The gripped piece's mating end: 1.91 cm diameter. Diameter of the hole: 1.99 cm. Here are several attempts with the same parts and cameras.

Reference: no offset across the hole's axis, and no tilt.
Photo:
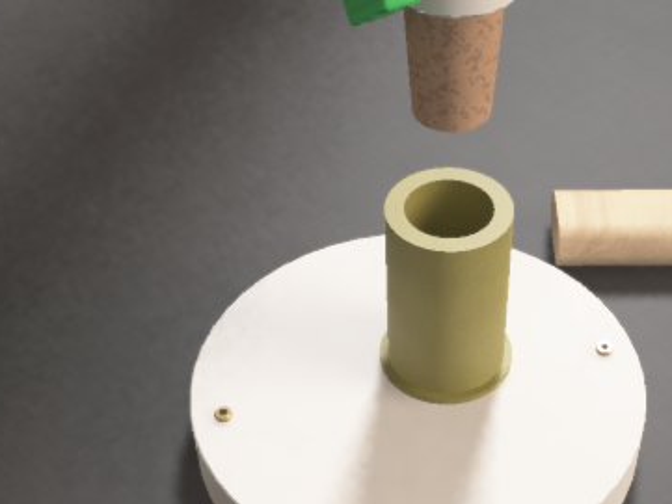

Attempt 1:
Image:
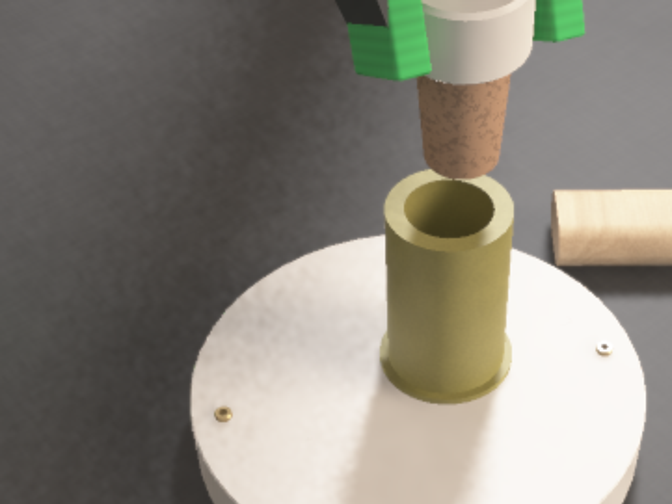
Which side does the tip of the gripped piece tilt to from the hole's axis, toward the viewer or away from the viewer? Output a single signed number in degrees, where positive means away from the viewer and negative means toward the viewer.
4.5

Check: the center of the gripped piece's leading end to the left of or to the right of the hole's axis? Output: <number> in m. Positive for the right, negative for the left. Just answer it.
0.0023

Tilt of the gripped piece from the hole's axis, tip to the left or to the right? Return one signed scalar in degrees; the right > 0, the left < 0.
0.3
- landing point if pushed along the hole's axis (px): [460, 197]

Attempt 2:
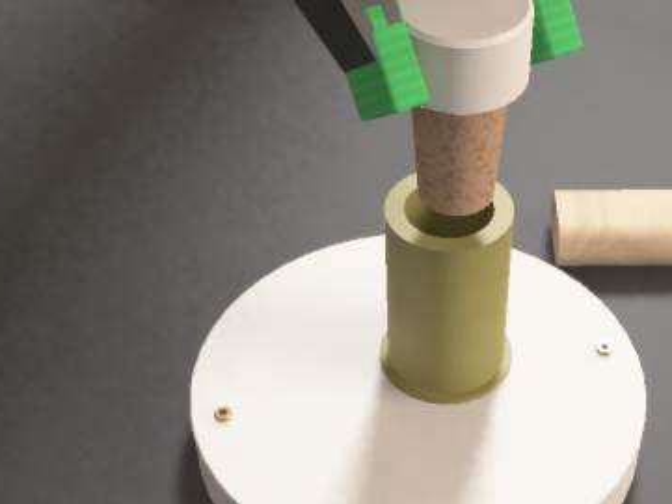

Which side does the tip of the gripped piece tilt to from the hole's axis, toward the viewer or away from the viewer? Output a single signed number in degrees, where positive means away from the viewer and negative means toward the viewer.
0.5

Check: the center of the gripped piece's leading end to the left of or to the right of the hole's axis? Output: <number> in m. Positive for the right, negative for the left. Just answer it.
0.0014

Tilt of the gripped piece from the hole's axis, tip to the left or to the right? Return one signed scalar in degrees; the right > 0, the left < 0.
-0.4
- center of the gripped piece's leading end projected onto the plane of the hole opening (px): [455, 221]

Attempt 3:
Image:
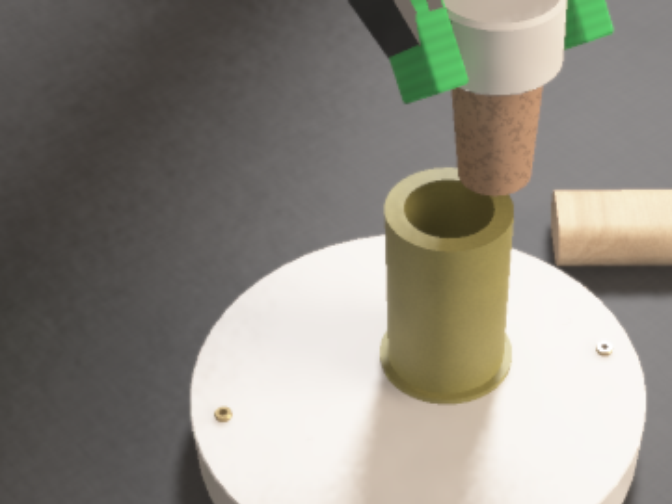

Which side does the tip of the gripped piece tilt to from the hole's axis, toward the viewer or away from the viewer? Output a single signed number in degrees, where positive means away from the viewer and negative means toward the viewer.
-0.7

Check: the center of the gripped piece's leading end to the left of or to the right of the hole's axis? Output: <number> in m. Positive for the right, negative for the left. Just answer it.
0.0096

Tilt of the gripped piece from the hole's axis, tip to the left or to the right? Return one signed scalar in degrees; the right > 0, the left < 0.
1.3
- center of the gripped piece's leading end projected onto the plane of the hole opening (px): [493, 183]

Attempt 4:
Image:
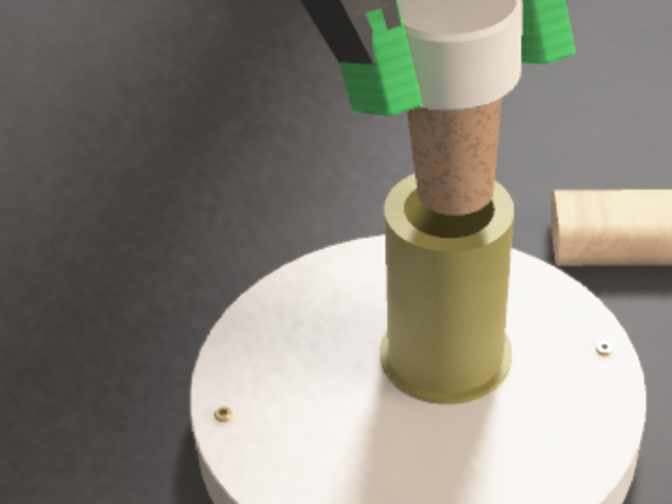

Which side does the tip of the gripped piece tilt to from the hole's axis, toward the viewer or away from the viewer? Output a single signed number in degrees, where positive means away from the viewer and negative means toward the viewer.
-1.9

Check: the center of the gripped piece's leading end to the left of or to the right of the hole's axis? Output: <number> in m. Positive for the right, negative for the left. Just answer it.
0.0013

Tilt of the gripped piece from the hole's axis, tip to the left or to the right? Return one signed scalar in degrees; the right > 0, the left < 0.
2.3
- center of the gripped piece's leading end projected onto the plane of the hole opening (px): [454, 217]

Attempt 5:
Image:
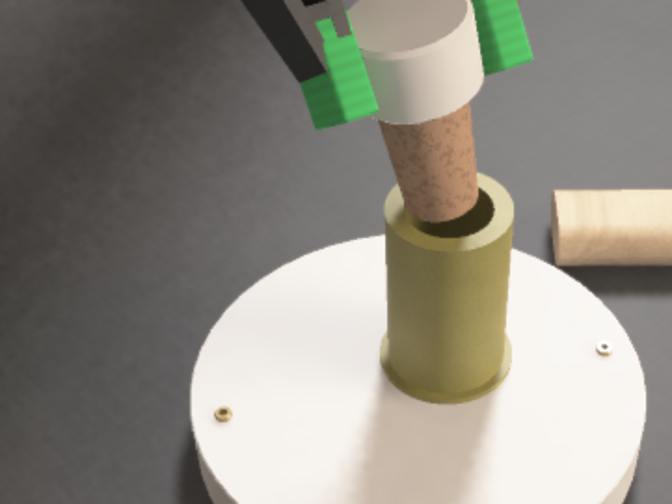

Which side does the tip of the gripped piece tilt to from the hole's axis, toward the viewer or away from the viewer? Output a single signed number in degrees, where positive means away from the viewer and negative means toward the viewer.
-0.9

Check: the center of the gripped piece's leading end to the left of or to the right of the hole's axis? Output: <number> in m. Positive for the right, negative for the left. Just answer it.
-0.0017

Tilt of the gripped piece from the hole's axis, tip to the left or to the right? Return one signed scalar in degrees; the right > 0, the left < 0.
10.1
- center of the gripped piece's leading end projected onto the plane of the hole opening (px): [441, 205]

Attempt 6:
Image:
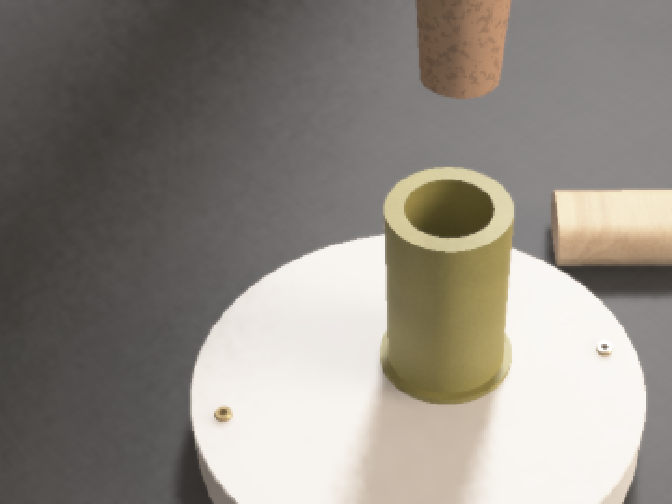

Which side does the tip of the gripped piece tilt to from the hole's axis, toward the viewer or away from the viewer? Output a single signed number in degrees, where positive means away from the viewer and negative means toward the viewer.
-4.5

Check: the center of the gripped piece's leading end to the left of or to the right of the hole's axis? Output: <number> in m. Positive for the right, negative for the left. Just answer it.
0.0015

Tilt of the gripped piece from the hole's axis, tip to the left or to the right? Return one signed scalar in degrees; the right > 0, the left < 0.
-1.1
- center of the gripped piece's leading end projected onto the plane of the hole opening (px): [456, 195]

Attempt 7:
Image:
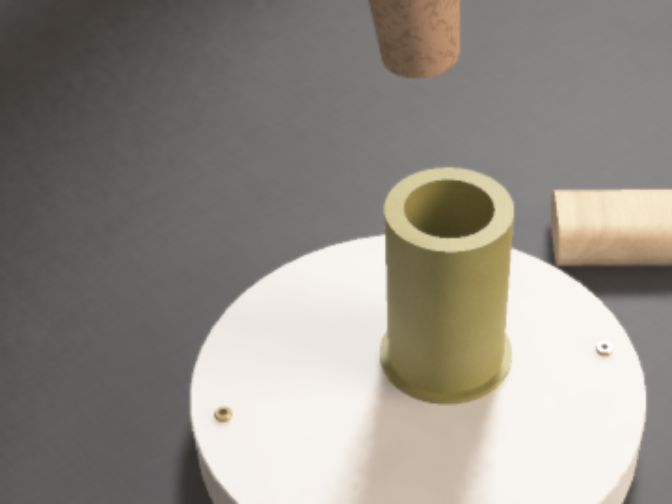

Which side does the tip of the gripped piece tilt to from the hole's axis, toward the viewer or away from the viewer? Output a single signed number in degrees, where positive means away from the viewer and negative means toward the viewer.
2.9

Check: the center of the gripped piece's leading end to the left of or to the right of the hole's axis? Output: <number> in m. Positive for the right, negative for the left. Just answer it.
-0.0065

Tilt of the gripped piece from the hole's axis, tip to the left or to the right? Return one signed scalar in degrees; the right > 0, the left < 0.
5.6
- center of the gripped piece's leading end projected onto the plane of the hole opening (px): [420, 172]
